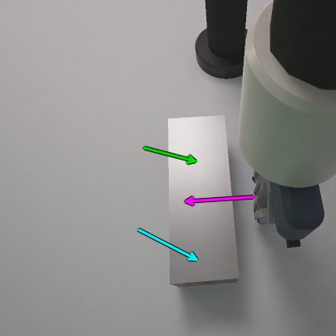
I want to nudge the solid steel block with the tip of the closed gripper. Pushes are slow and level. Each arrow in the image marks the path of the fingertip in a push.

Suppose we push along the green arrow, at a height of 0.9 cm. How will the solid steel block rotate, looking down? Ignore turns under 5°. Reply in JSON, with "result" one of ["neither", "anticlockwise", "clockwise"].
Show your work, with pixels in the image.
The push goes from [144, 148] to [194, 161].
In the image, it goes mostly right.
The center of mass is at [202, 199]. Projected to the push's height, it's at [203, 205].
The push's line passes above the center of mass.
Pushing right, above the center of mass, turns it clockwise.
Answer: {"result": "clockwise"}
